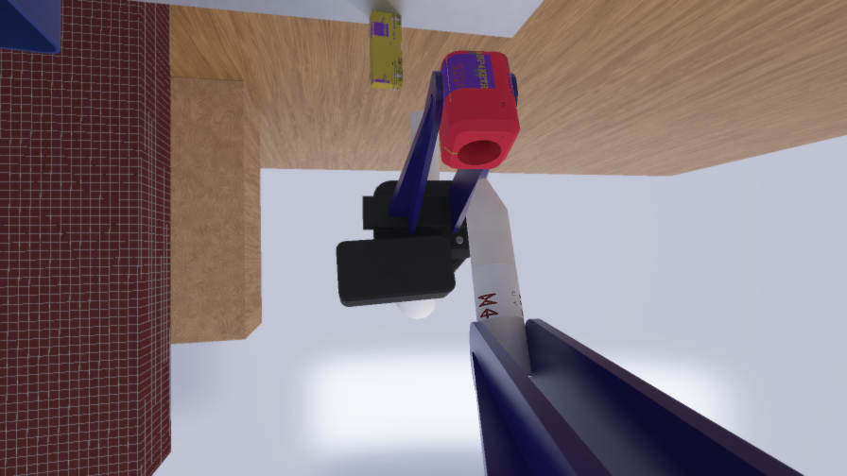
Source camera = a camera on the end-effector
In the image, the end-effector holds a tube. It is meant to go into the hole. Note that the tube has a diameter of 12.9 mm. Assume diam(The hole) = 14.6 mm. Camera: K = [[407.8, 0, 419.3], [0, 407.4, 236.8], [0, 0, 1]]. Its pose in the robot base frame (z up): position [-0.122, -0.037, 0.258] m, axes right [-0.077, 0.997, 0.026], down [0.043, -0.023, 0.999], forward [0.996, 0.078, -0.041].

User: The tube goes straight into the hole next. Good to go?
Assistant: Yes. It's lined up and straight, so slide it straight in.
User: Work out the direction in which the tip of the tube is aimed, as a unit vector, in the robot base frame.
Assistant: [0.34, 0.00, -0.94]
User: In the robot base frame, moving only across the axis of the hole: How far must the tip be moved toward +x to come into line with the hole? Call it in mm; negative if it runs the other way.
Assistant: 0
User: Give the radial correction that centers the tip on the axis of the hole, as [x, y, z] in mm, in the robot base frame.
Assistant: [0.3, 0.1, 0.1]
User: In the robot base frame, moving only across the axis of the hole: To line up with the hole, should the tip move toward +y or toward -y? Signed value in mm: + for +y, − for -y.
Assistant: 0
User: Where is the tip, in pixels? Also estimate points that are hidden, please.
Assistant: [482, 181]
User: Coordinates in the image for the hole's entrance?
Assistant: [479, 153]
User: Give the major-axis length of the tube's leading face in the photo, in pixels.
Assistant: 10 px
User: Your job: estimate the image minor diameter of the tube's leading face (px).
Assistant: 5 px
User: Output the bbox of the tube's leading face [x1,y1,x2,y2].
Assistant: [477, 178, 487, 183]
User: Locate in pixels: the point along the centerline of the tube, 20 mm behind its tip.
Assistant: [489, 238]
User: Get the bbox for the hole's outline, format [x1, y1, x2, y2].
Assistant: [457, 140, 501, 165]
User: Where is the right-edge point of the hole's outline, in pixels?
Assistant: [501, 149]
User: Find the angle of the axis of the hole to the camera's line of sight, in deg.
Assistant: 57°
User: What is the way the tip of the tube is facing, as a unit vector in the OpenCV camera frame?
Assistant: [-0.05, -0.92, 0.38]
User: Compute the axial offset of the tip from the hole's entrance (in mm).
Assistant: 11 mm
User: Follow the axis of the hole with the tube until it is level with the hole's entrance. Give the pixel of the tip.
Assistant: [479, 152]
